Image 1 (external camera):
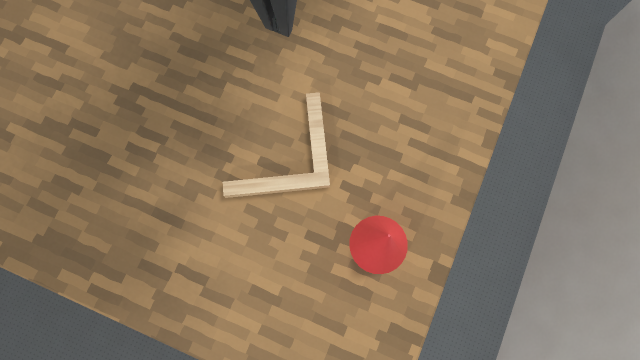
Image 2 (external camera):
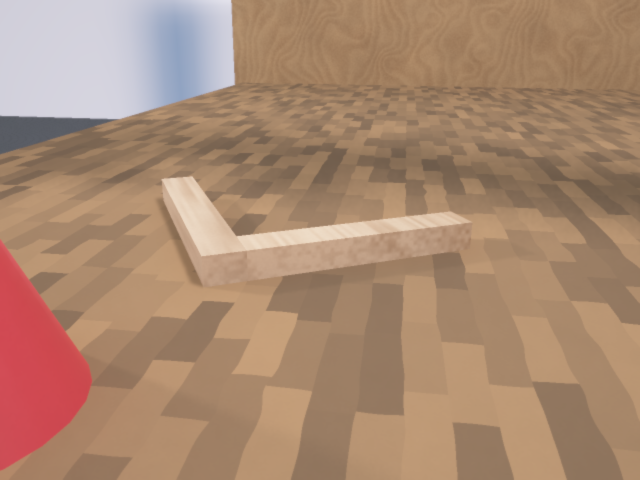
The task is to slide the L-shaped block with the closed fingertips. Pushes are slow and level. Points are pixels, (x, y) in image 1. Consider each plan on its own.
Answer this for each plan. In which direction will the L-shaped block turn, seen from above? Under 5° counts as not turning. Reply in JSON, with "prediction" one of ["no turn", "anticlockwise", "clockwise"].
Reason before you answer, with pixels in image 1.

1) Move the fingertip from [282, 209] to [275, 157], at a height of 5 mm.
Center of mass: [294, 161]
Looking along the push, its line passes 19 mm left of the center of mass.
Pushing on the left turns it clockwise.
Answer: {"prediction": "clockwise"}

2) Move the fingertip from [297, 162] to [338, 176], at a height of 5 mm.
Center of mass: [294, 161]
The line of the push goes through the center of mass.
That leaves almost no lever to turn it.
Answer: {"prediction": "no turn"}

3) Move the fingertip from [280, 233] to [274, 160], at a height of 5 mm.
Center of mass: [294, 161]
Looking along the push, its line passes 20 mm left of the center of mass.
Pushing on the left turns it clockwise.
Answer: {"prediction": "clockwise"}

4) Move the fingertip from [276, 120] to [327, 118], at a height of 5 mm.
Center of mass: [294, 161]
Looking along the push, its line passes 44 mm left of the center of mass.
Pushing on the left turns it clockwise.
Answer: {"prediction": "clockwise"}

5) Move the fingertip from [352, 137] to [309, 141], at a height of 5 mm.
Center of mass: [294, 161]
Looking along the push, its line passes 19 mm right of the center of mass.
Pushing on the right turns it counterclockwise.
Answer: {"prediction": "anticlockwise"}

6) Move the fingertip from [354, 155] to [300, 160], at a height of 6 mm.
Center of mass: [294, 161]
The line of the push goes through the center of mass.
That leaves almost no lever to turn it.
Answer: {"prediction": "no turn"}

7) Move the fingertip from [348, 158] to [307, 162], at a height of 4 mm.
Center of mass: [294, 161]
Looking along the push, its line passes 3 mm left of the center of mass.
That leaves almost no lever to turn it.
Answer: {"prediction": "no turn"}
